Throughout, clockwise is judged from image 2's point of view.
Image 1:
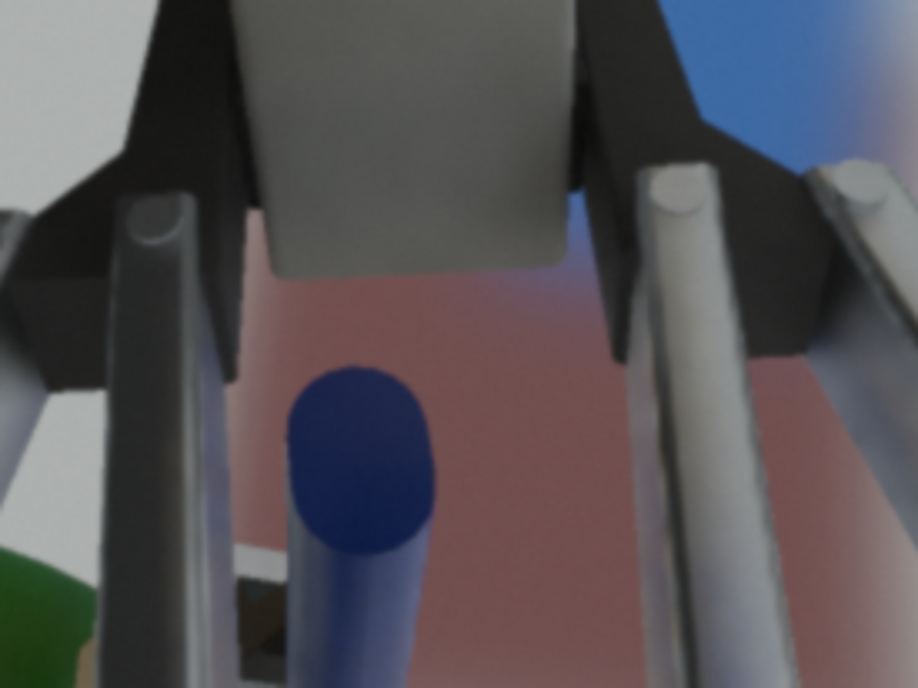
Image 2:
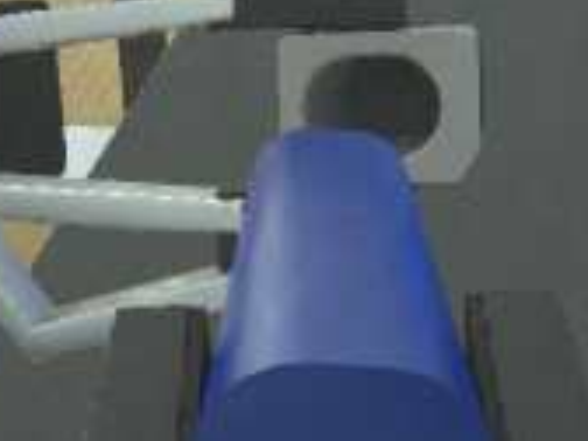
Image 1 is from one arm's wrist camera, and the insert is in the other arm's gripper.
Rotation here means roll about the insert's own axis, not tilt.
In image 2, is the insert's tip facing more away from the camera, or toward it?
away
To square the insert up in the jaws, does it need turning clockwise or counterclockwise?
counterclockwise
